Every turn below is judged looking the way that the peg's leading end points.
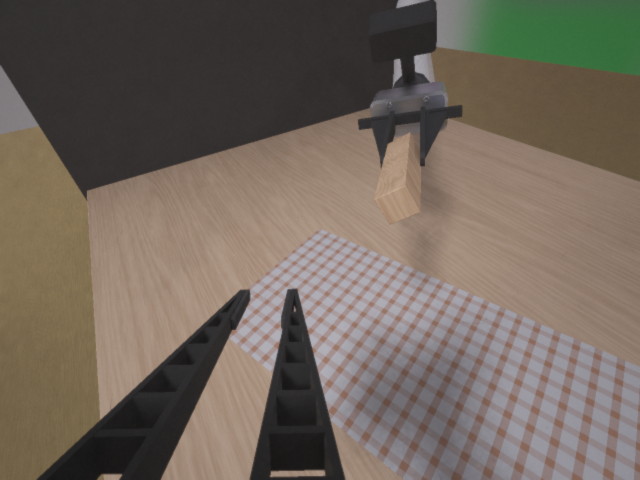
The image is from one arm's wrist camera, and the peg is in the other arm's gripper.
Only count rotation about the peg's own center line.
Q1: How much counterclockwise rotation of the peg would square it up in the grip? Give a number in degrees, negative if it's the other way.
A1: +23
